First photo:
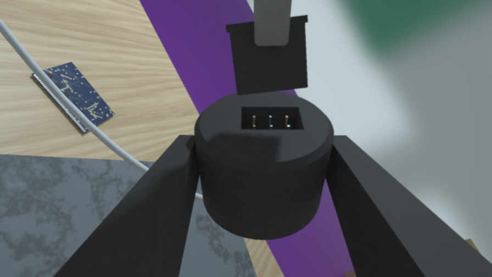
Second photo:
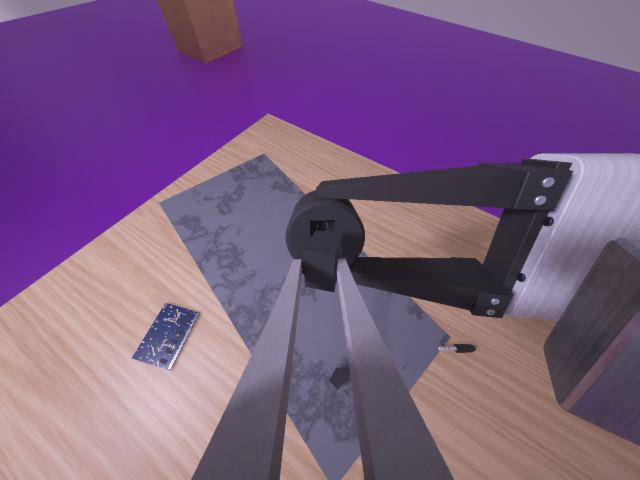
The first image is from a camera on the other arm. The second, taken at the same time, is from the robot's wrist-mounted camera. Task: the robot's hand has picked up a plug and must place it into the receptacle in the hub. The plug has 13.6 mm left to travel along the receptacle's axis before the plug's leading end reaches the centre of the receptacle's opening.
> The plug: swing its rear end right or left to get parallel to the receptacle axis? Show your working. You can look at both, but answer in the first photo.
Leading end at [271, 87]
10 mm back along its center line: [268, 55]
If it were straight, that would be at [272, 57]
The difference has a component of 4.6 px left
At about 3.3 px/mm, that's 4.6 / 3.3 = 1.4 mm
Its rear end leans asin(1.4 / 10) = 8° that way, so its leading end points right
Final answer: Right
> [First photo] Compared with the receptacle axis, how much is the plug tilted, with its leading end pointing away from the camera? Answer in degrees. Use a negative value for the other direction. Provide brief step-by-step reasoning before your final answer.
If it were straight, the plug would be seen about 63° from end-on
It's seen about 79° from end-on
Its rear end leans 79 - 63 = 16° farther from the camera, so its leading end points closer to the camera
Final answer: -16
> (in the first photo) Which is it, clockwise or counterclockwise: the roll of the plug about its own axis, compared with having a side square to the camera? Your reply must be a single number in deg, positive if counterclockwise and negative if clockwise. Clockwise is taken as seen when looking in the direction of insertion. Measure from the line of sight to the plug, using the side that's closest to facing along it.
2
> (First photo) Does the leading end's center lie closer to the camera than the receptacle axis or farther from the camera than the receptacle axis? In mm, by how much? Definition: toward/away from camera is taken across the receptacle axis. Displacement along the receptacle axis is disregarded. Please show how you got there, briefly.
The first photo: leading end at [271, 87], receptacle at [271, 117]
The second photo: leading end at [329, 248], receptacle at [322, 237]
Let g be the gap along the axis, d the offset away from the first photo's camera, and s the offset to the right in the first photo
s ≈ -0.5 mm
In the first photo it looks 9.6 mm out along the axis: 0.84 g + 0.54 d = 9.6
In the second photo it looks 3.2 mm across the axis (right is positive): -0.99 d + 0.13 s = 3.2
Solving: g = 13.5 mm, d = -3.3 mm
Final answer: Closer, 3.3 mm
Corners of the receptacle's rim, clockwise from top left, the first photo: [241, 106], [298, 106], [304, 129], [240, 129]
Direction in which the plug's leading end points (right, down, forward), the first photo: [0.11, 0.93, 0.34]
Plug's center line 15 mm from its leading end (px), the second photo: [321, 265]
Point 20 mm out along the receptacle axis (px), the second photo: [323, 253]
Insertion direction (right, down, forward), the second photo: [-0.01, -0.42, 0.91]
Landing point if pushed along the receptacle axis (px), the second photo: [328, 238]
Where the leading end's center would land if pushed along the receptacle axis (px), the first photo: [269, 122]
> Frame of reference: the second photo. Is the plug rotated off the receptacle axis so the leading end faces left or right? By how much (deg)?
Right, 17 degrees
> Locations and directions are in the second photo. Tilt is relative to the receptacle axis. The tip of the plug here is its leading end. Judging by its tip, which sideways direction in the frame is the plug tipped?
Right
